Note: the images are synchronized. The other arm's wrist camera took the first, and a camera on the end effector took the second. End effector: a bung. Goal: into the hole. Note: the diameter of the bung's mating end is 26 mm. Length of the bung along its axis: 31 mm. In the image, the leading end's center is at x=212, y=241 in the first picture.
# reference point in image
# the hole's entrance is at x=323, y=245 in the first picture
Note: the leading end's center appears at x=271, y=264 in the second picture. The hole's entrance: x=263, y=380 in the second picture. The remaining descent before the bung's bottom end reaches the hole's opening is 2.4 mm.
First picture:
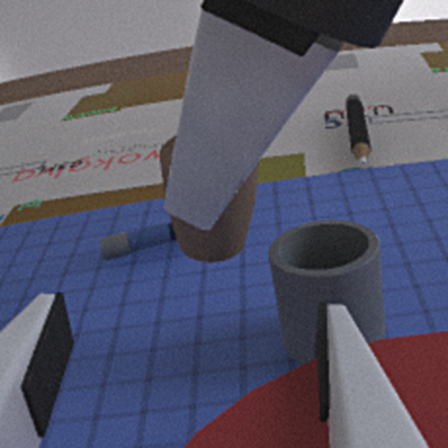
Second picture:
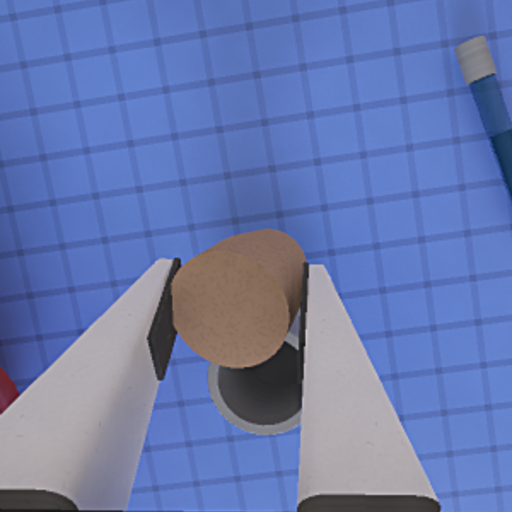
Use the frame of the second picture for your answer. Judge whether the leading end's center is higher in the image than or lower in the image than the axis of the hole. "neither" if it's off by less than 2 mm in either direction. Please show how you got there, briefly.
Leading end at x=271, y=264, hole at x=263, y=380
Gap along the axis ≈ 2.4 mm
Pushed straight in, it lands at x=272, y=263
Its miss has a component of 117.7 px toward the top of the picture
Scale that way ≈ 3.5 px/mm
Offset = 117.7 / 3.5 = 33.6 mm
Answer: Higher
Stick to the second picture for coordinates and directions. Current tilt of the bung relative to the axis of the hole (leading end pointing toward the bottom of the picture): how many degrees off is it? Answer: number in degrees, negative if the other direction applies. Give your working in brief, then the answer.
Leading end at x=271, y=264
30 mm back along its center line: x=229, y=309
If it were straight, that would be at x=247, y=285
The difference has a component of 24.9 px toward the bottom of the picture
At about 4.51 px/mm, that's 24.9 / 4.51 = 5.5 mm
Its back end leans asin(5.5 / 30) = 11° that way, so its leading end points toward the top of the picture
Answer: -11
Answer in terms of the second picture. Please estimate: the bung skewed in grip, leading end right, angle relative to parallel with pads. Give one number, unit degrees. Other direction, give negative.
+12
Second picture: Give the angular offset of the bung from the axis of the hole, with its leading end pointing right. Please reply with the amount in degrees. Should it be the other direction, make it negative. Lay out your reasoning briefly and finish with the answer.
Leading end at x=271, y=264
30 mm back along its center line: x=229, y=309
If it were straight, that would be at x=247, y=285
The difference has a component of 18.5 px left
At about 4.55 px/mm, that's 18.5 / 4.55 = 4.1 mm
Its back end leans asin(4.1 / 30) = 8° that way, so its leading end points right
Answer: +8
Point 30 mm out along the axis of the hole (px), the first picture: x=312, y=150
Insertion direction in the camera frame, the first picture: [0.11, 0.83, 0.55]
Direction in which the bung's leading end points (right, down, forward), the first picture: [-0.06, 0.74, 0.67]
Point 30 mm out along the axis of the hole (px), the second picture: x=239, y=427
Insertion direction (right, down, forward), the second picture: [0.05, -0.13, 0.99]
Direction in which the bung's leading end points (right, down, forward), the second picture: [0.18, -0.31, 0.93]
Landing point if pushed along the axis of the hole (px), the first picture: x=213, y=248
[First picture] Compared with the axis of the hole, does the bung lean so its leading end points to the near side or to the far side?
Far side
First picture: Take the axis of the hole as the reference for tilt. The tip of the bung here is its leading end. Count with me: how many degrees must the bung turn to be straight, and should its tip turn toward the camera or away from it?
10 degrees, toward the camera.
